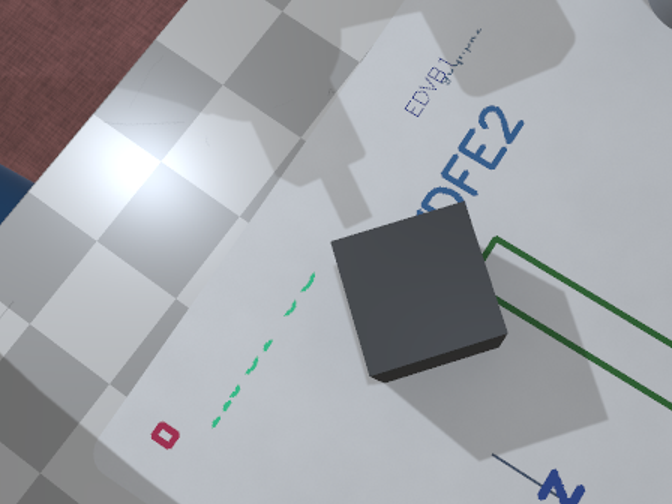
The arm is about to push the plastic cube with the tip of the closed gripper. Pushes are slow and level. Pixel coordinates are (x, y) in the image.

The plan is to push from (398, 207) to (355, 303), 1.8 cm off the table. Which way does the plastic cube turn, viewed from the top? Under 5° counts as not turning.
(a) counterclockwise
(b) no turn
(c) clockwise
a
